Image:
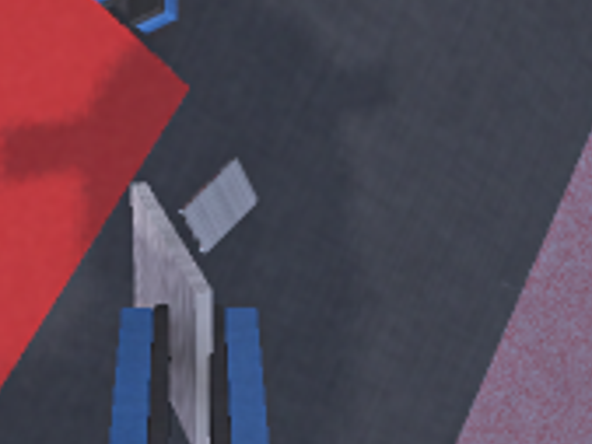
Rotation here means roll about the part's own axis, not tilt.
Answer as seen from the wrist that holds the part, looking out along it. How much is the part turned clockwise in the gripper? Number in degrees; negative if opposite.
-1
